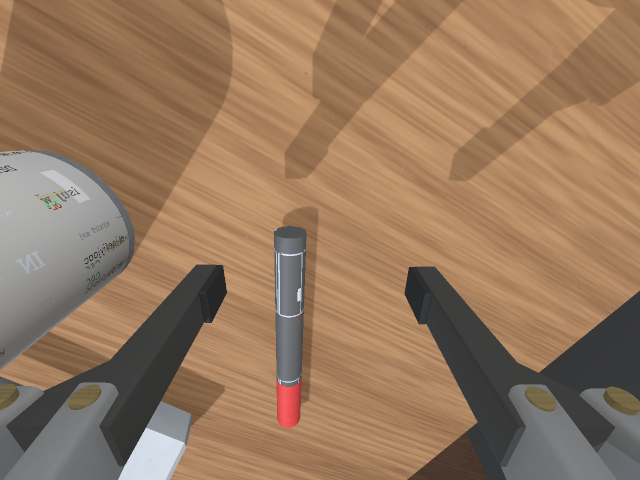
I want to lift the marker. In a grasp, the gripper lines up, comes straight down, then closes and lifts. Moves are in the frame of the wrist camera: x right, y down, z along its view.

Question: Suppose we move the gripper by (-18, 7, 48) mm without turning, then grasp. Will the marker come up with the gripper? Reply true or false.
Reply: true

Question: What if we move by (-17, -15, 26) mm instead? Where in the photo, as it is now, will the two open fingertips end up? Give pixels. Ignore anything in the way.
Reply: (207, 237) and (351, 239)
